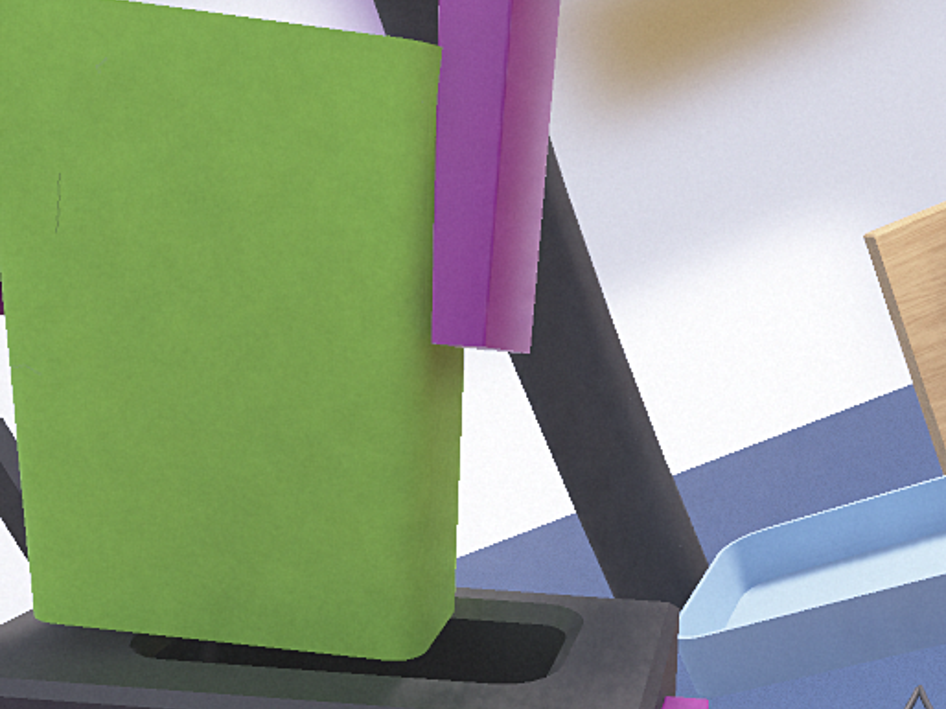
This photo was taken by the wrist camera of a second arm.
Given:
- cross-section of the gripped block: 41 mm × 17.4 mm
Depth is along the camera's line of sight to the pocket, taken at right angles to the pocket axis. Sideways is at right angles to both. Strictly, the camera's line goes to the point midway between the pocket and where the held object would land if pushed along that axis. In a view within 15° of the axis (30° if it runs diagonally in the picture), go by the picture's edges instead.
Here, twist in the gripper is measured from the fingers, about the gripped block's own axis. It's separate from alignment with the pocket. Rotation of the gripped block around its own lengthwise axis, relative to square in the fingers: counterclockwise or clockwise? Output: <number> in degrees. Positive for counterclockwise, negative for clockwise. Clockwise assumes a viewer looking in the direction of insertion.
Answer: 3

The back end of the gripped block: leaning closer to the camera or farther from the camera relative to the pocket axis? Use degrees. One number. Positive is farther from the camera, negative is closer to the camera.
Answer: -2

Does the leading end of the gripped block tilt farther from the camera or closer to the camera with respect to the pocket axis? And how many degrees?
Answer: Farther, 2°

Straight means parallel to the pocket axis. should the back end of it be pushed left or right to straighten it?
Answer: left

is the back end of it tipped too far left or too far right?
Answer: right

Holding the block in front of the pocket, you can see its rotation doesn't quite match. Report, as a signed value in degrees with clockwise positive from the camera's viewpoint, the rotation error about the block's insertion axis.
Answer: -3 degrees

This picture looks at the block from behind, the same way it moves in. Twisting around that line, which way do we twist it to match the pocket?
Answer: Clockwise.

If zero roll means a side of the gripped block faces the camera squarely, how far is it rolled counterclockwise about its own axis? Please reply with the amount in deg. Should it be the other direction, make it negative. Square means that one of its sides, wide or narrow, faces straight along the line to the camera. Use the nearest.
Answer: -25

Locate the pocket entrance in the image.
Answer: (370, 628)

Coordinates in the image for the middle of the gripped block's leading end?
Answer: (258, 610)

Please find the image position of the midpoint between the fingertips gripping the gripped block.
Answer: (256, 333)

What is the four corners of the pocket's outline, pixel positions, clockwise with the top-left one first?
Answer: (135, 648), (229, 586), (572, 611), (536, 678)

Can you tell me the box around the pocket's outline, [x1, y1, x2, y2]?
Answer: [135, 586, 572, 678]

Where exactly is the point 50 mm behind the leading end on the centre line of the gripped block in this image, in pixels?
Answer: (246, 136)

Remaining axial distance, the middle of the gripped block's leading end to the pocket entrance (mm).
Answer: 1.4 mm

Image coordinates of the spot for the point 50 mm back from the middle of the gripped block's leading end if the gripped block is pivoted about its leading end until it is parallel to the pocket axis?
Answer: (215, 133)

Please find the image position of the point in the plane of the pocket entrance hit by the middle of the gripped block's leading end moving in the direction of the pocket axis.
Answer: (259, 622)
